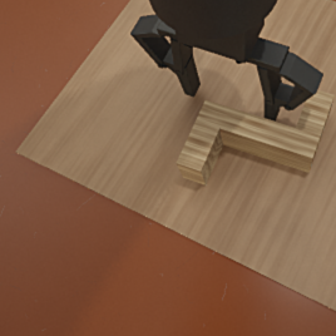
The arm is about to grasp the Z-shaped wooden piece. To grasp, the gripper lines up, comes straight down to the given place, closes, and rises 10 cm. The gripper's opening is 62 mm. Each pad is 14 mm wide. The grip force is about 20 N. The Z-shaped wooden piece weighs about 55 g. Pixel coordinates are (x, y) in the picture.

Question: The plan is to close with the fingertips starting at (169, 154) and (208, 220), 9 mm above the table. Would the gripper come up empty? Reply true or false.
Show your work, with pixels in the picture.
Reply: Way in: clear.
The fingers overlap it by 20 mm from their tips.
They only catch its edge, so the first finger pushes it aside.
Answer: true
